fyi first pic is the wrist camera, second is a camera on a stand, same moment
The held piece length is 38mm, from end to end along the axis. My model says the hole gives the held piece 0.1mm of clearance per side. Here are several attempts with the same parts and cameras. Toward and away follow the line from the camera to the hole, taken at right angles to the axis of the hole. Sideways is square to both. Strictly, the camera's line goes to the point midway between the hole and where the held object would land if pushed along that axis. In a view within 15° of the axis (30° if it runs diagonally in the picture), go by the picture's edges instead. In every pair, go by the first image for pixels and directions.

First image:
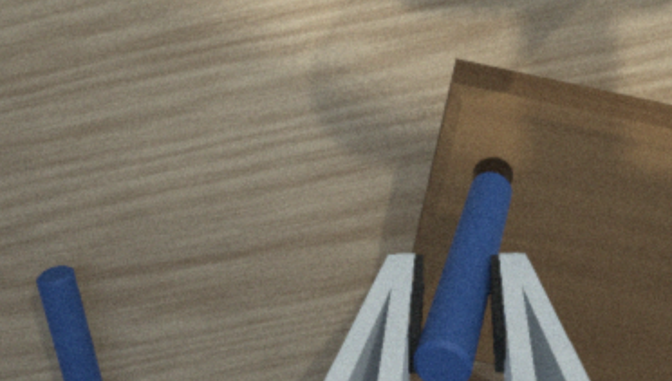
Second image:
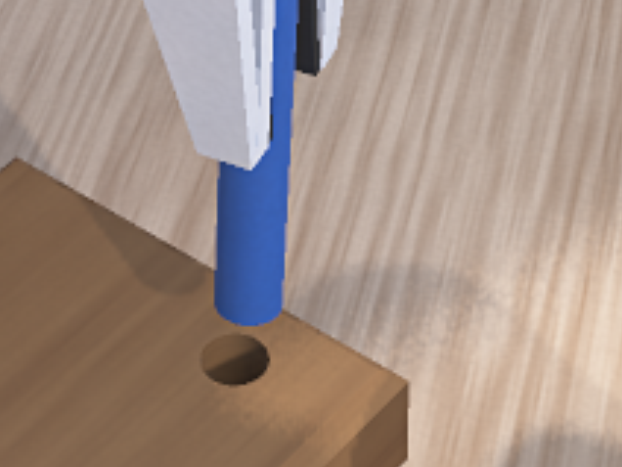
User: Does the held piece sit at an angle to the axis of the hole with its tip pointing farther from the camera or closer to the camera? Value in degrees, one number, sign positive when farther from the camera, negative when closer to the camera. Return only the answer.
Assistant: 0.6
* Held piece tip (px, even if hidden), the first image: (491, 189)
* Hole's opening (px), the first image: (492, 175)

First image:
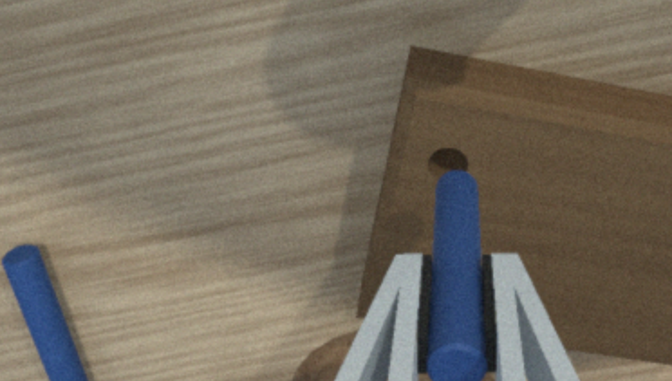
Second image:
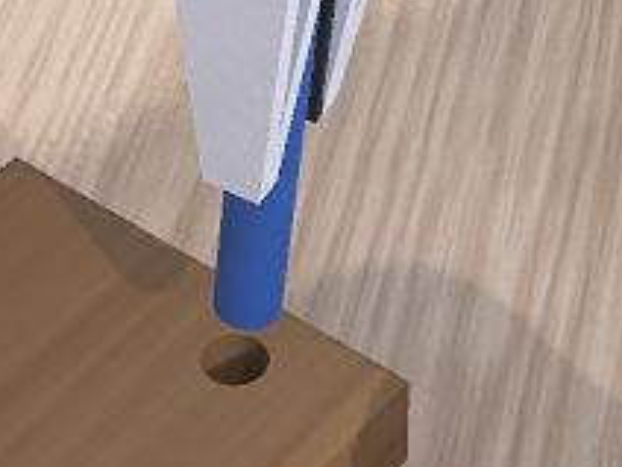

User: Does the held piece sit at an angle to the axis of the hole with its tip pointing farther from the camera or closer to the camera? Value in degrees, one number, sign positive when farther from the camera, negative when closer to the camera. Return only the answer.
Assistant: 7.0
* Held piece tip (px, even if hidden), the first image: (456, 187)
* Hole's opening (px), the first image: (448, 164)

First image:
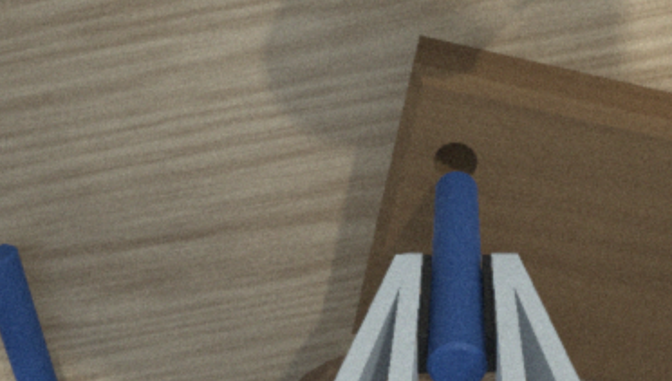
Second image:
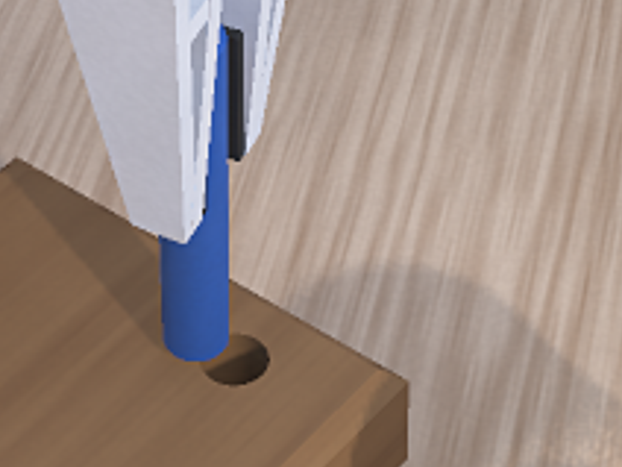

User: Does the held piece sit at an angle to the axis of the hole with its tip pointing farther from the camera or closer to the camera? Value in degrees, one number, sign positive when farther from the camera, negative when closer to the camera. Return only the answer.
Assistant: 3.5
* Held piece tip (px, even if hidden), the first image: (456, 188)
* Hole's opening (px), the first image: (455, 161)

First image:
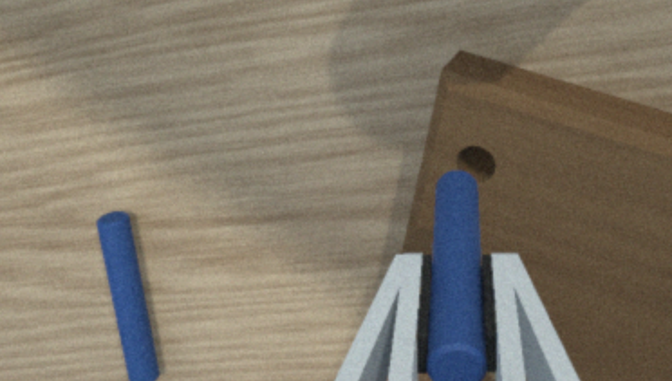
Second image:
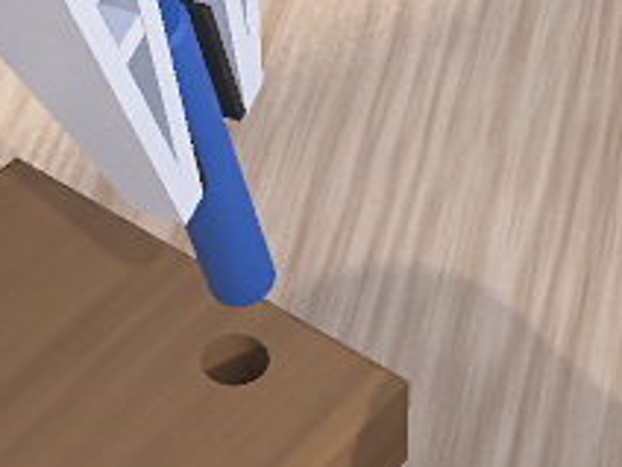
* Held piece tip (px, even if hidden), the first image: (456, 187)
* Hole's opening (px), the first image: (475, 164)

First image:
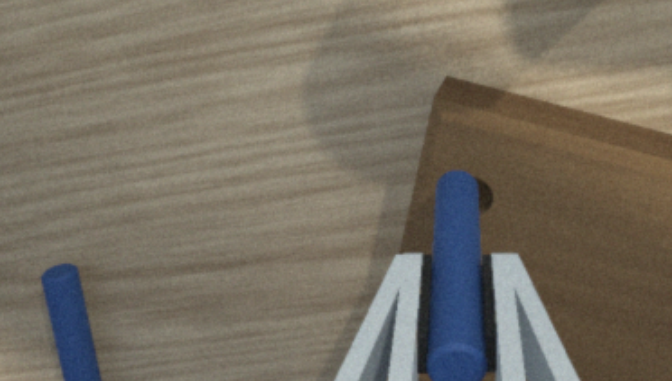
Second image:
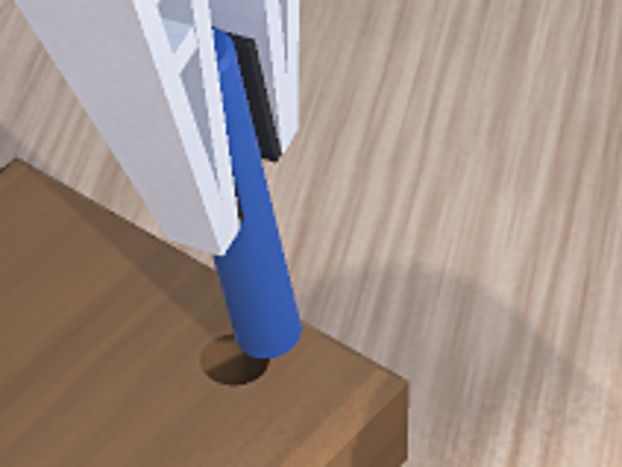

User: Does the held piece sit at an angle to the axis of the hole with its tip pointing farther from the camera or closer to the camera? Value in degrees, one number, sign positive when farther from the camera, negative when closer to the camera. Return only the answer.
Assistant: -0.1
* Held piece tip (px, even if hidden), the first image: (456, 187)
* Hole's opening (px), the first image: (472, 196)
